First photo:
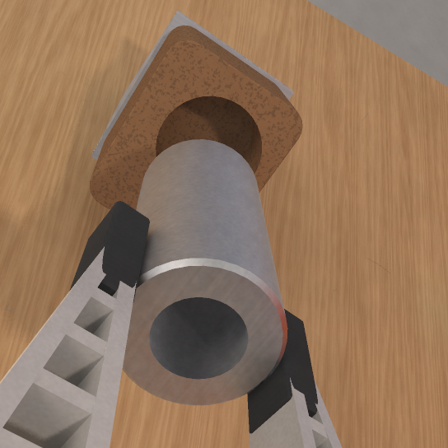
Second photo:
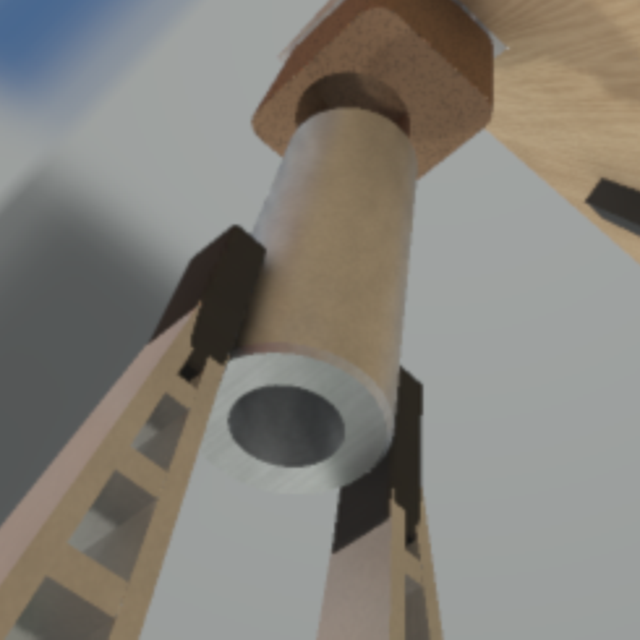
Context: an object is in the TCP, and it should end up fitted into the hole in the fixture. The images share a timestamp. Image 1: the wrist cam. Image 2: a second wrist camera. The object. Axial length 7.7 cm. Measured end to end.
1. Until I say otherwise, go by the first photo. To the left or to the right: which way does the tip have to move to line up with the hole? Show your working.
Tip at (199, 196), hole at (209, 149)
Gap along the axis ≈ 29.3 mm
Pushed straight in, it lands at (196, 167)
Its miss has a component of 15.1 px to the left
Scale that way ≈ 2.86 px/mm
Offset = 15.1 / 2.86 = 5.3 mm
Answer: Right
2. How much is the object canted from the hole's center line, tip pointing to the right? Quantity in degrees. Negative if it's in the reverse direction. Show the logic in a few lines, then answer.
Tip at (199, 196)
50 mm back along its center line: (199, 274)
If it were straight, that would be at (207, 268)
The difference has a component of 9.7 px to the left
At about 4.17 px/mm, that's 9.7 / 4.17 = 2.3 mm
Its rear end leans asin(2.3 / 50) = 3° that way, so its tip points to the right
Answer: 3
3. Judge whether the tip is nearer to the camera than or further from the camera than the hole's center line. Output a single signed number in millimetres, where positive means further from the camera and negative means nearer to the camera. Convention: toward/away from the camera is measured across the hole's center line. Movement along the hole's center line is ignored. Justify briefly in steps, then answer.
The first photo: tip at (199, 196), hole at (209, 149)
The second photo: tip at (351, 165), hole at (352, 123)
Let g be the gap along the axis, d the offset away from the first photo's camera, and s the offset to the right in the first photo
s ≈ -5.3 mm
In the first photo it looks 13.3 mm out along the axis: 0.28 g + 0.96 d + 0.04 s = 13.3
In the second photo it looks 10.9 mm out along the axis: 0.56 g - 0.8 d + 0.22 s = 10.9
Solving: g = 29.4 mm, d = 5.5 mm
Answer: 5.5
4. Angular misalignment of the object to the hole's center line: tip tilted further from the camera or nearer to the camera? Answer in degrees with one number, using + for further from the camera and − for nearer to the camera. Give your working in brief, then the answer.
Tip at (199, 196)
50 mm back along its center line: (199, 274)
If it were straight, that would be at (207, 268)
The difference has a component of 5.0 px further from the camera
At about 3.71 px/mm, that's 5.0 / 3.71 = 1.3 mm
Its rear end leans asin(1.3 / 50) = 1° that way, so its tip points nearer to the camera
Answer: -1
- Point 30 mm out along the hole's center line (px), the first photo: (214, 177)
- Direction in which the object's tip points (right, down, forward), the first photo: [0.00, -0.47, 0.88]
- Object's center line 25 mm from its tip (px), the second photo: (336, 225)
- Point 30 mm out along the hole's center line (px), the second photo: (332, 181)
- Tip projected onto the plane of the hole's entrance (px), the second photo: (369, 110)
